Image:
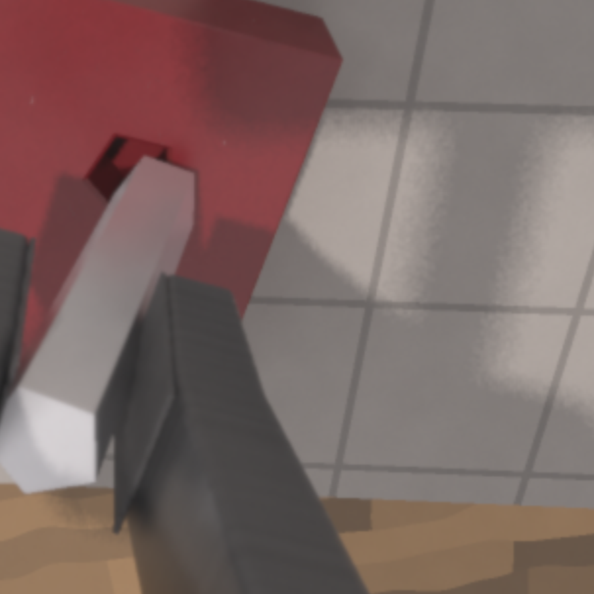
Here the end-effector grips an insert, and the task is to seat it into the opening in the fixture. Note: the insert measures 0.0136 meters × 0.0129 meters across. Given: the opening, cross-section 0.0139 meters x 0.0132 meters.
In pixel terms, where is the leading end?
(157, 197)
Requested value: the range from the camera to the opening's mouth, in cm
19.3 cm
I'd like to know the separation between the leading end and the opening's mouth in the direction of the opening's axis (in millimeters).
4.5 mm
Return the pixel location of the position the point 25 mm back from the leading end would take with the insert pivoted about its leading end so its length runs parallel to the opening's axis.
(162, 270)
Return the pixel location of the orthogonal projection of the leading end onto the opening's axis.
(131, 188)
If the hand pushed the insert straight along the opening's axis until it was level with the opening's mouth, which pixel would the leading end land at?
(157, 186)
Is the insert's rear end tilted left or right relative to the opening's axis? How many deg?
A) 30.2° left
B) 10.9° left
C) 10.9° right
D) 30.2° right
B
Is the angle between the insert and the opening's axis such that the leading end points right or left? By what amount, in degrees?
right, 10.9°
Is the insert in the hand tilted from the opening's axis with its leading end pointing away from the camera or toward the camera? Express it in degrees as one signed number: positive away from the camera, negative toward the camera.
4.2
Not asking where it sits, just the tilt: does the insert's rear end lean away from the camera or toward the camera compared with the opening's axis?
toward
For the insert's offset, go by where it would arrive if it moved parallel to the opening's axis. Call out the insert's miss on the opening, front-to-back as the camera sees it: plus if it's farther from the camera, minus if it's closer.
+1.7 mm
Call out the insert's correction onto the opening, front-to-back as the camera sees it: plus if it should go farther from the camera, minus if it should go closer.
-1.7 mm
